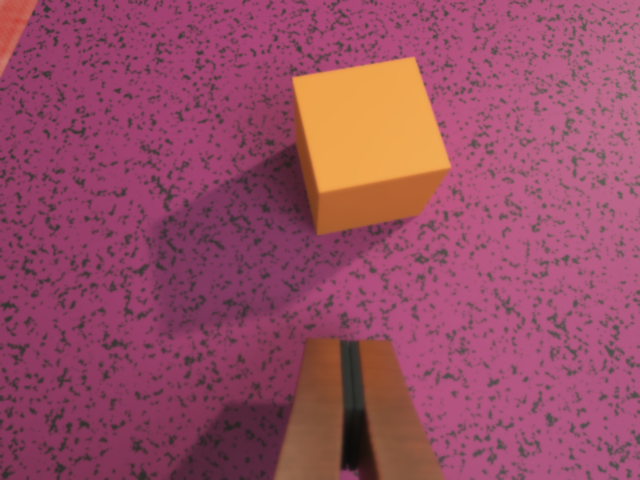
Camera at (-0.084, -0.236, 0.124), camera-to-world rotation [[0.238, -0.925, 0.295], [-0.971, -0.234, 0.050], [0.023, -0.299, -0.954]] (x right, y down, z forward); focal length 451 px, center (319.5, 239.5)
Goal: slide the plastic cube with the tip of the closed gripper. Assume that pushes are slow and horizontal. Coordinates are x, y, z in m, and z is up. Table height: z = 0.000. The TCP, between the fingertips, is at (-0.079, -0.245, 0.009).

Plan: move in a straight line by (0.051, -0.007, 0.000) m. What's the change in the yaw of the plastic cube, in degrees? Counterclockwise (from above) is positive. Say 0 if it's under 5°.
19

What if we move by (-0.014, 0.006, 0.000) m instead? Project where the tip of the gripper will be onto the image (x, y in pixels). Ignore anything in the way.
(309, 422)

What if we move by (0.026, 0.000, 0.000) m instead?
(367, 270)

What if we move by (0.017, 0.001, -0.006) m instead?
(356, 306)

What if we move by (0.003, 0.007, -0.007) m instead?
(320, 351)
